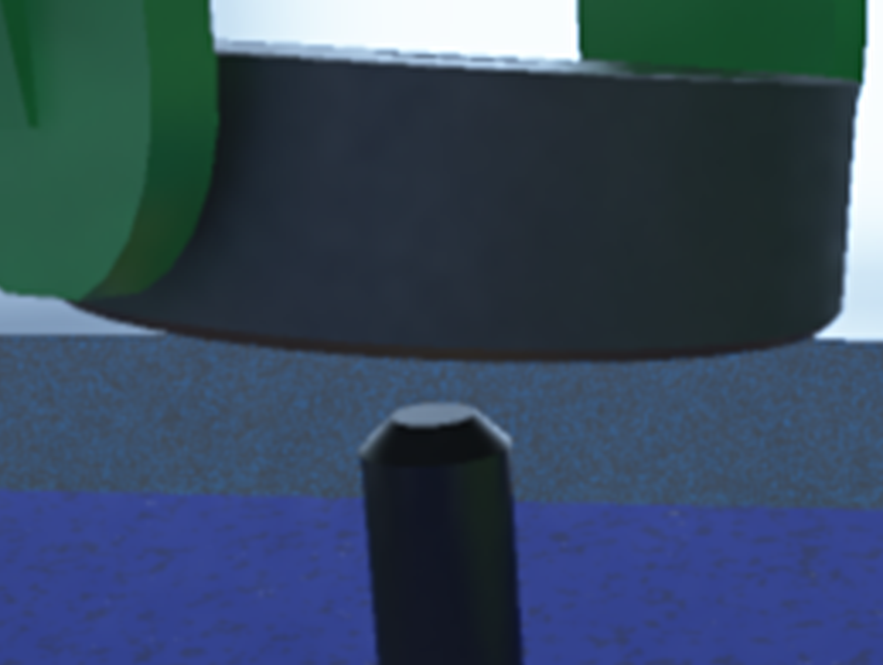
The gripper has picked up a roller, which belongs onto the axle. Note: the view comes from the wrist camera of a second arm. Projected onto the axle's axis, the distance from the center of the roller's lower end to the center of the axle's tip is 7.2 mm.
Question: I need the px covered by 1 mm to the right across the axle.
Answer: 17.1
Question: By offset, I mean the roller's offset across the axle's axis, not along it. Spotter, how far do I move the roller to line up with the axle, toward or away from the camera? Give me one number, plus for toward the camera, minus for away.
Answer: -1.8 mm
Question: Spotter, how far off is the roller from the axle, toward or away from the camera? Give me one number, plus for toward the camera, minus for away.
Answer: +1.8 mm
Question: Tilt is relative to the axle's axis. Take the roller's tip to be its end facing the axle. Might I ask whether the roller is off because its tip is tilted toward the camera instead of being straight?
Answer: Yes
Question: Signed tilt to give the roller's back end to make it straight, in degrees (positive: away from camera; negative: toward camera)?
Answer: -2.7°
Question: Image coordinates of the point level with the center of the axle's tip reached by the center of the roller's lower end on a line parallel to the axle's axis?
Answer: [459, 419]
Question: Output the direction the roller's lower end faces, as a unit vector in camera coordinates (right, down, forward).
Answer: [-0.06, 0.98, 0.20]
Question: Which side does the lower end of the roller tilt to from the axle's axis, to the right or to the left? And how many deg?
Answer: Left, 5.9°
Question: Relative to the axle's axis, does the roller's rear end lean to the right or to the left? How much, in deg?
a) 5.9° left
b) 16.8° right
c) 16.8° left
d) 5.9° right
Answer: d
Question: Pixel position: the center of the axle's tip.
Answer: [432, 413]
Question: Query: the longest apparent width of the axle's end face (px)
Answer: 84 px
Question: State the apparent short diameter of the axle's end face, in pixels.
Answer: 20 px
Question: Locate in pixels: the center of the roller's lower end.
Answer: [451, 297]
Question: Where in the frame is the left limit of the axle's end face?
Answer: [390, 416]
